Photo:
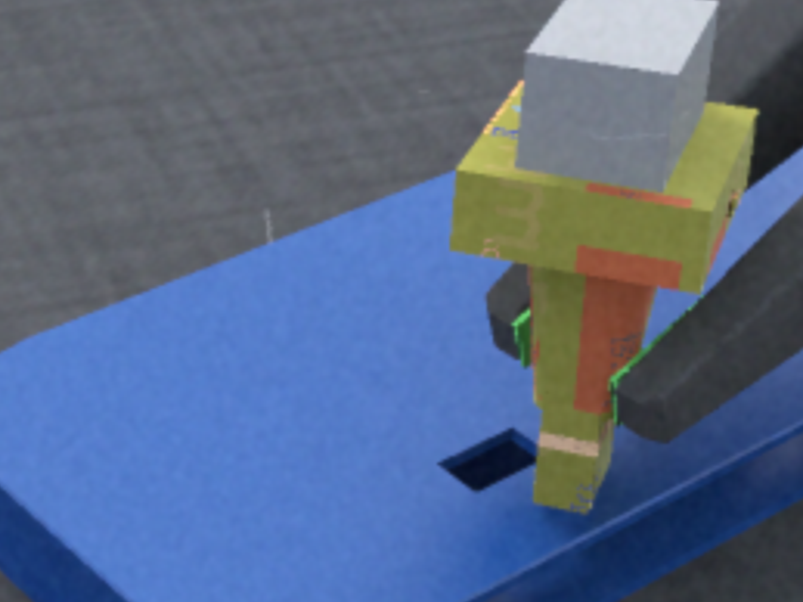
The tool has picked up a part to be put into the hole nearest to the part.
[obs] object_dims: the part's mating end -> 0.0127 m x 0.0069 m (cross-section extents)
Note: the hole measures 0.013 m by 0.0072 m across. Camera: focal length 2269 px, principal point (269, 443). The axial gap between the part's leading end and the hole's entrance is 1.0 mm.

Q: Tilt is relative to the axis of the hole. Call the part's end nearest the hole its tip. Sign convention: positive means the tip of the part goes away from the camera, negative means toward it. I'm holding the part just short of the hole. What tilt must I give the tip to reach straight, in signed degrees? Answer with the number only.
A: 7
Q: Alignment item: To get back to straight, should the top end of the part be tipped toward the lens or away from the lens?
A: The top end should be tipped 7° toward the lens.
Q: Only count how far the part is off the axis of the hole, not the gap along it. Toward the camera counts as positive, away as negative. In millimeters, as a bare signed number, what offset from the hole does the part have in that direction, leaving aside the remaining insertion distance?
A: 4.4
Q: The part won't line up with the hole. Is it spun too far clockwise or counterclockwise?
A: It's spun 32° too far counterclockwise.
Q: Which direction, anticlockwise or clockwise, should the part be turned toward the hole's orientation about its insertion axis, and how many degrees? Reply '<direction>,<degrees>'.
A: clockwise,32
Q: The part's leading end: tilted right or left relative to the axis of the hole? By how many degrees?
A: right, 1°
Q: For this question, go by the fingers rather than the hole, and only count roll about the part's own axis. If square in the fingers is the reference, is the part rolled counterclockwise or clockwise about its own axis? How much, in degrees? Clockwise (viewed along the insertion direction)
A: counterclockwise, 29°
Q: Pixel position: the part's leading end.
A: (571, 484)
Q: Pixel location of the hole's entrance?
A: (494, 459)
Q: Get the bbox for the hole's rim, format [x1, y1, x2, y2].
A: [436, 427, 552, 493]
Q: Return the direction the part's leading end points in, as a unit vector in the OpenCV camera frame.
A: [-0.04, 0.87, 0.49]
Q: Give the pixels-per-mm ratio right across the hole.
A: 8.1
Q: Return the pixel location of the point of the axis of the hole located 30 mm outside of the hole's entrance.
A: (519, 254)
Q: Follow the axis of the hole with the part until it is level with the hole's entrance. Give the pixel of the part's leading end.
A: (570, 491)
